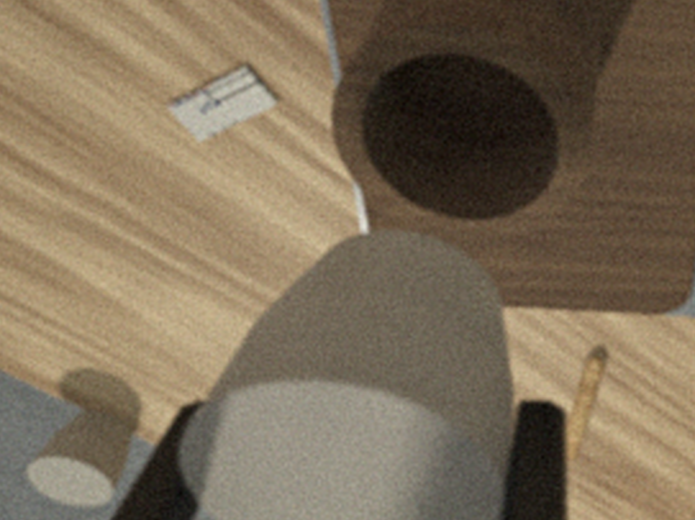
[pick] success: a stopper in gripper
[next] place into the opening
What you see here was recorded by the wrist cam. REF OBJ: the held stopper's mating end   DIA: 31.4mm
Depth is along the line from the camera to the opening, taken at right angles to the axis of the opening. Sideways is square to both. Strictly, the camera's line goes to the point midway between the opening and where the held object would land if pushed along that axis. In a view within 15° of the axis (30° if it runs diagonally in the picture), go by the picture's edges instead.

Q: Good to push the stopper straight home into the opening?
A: Yes. It's lined up and straight, so push it straight in.
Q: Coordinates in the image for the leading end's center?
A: (407,304)
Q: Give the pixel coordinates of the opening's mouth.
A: (461,142)
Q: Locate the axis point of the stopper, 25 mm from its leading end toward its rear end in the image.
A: (353,464)
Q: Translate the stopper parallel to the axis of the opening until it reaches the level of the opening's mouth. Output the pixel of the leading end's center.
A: (461,142)
